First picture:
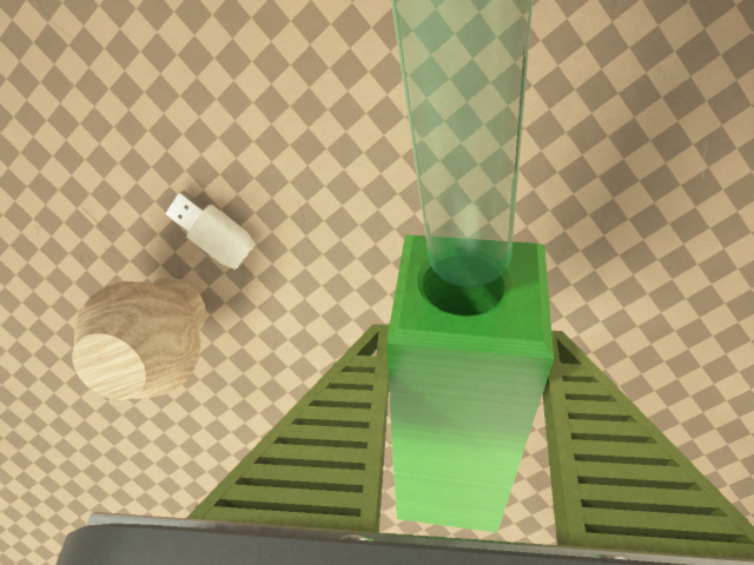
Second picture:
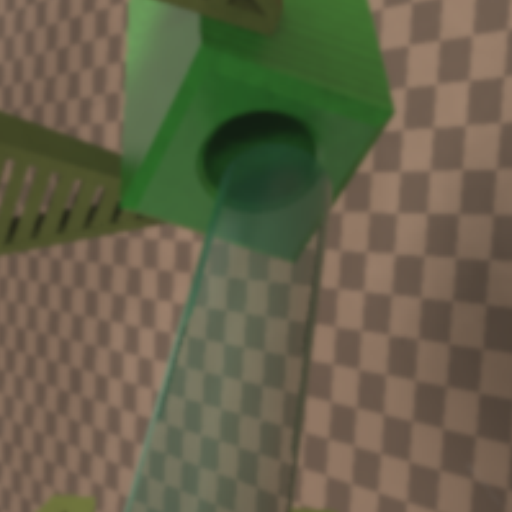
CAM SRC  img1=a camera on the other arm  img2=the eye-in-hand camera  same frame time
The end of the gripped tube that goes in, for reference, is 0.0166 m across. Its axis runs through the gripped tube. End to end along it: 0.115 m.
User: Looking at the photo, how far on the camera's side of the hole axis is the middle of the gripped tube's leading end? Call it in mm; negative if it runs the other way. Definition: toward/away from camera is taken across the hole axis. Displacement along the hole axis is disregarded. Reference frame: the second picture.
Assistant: -2.0
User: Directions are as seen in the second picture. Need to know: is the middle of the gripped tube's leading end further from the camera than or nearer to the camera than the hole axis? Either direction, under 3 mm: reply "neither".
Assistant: neither
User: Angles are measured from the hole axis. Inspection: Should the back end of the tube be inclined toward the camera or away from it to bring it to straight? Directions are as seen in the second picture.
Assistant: The back end should be inclined 10.5° away from the camera.
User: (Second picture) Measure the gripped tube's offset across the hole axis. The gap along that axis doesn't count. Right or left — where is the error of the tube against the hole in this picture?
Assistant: Right
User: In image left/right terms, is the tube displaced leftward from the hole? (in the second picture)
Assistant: No
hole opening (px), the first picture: x=463, y=280
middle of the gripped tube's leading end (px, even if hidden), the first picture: x=469, y=254
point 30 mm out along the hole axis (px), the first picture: x=475, y=158
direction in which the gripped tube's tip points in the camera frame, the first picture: [0.16, 0.52, 0.84]
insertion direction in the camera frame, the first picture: [0.05, 0.68, 0.73]
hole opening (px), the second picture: x=259, y=162
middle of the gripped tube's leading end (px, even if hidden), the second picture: x=275, y=191
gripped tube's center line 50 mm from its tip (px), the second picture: x=235, y=383
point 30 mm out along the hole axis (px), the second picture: x=271, y=291
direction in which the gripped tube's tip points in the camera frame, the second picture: [0.28, -0.56, 0.78]
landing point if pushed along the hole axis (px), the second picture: x=273, y=171
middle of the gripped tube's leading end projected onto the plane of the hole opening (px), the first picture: x=467, y=271
